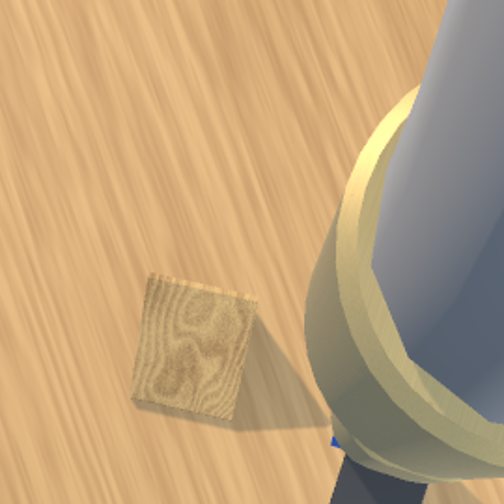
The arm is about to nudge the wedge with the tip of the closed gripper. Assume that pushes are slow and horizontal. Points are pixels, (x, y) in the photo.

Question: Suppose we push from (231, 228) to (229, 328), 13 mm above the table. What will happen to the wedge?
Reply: It slides, and turns clockwise by about 25° (seen from above).
